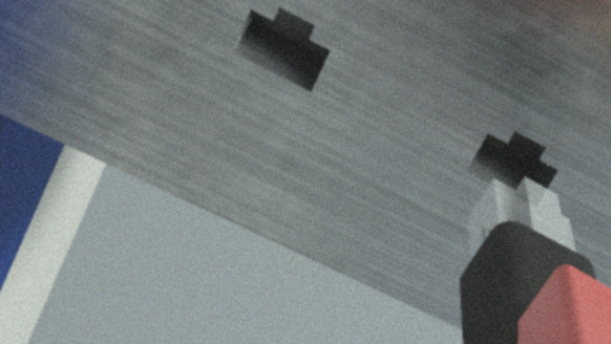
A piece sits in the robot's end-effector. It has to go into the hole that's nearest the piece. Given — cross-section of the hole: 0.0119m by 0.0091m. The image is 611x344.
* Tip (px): [518, 217]
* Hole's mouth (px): [512, 170]
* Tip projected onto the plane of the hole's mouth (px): [519, 144]
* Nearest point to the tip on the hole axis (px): [510, 246]

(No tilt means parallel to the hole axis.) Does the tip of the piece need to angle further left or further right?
Further right

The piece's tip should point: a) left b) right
b

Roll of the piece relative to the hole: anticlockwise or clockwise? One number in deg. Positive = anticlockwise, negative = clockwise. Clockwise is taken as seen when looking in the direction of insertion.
-3

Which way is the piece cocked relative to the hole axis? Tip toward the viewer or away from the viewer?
Toward

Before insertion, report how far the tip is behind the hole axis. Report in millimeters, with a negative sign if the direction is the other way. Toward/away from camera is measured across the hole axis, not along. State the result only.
-4.2
